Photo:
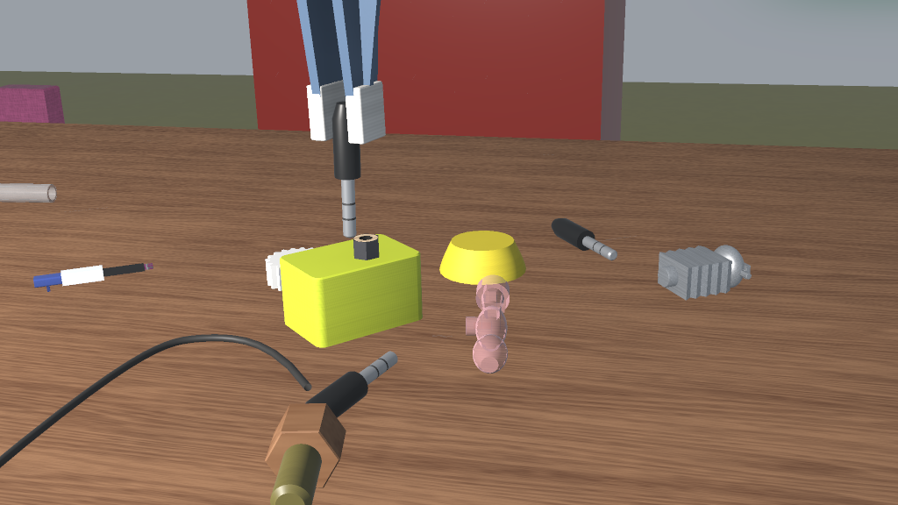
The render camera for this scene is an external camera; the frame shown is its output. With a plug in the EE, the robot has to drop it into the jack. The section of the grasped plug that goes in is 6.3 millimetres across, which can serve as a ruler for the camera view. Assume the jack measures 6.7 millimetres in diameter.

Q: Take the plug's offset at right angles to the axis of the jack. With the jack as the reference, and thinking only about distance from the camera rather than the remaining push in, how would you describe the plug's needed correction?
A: Further from the camera

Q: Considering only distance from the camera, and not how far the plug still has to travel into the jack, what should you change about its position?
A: Move it farther from the camera

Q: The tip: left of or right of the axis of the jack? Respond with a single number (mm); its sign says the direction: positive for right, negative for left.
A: -7.7

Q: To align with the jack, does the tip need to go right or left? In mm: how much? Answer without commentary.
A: right, 7.7 mm

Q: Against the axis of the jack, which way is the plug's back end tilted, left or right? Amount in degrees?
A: right, 1°
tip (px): (349, 236)
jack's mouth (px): (365, 237)
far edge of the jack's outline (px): (365, 235)
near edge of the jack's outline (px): (365, 240)
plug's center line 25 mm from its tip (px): (348, 186)
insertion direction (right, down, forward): [0.02, 0.94, 0.33]
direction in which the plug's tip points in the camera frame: [0.00, 0.94, 0.35]
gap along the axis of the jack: 2.1 mm
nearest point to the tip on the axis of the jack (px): (365, 233)
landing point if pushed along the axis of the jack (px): (350, 240)
